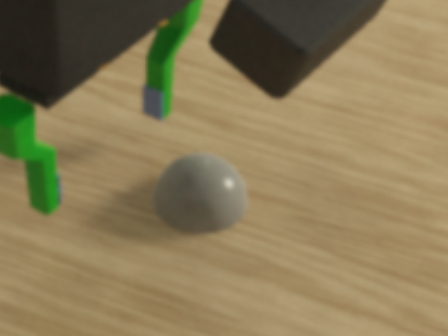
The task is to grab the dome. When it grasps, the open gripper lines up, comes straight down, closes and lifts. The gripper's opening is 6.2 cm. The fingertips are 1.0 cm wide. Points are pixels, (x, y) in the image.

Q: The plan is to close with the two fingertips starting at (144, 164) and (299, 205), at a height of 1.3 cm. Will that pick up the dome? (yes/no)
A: no
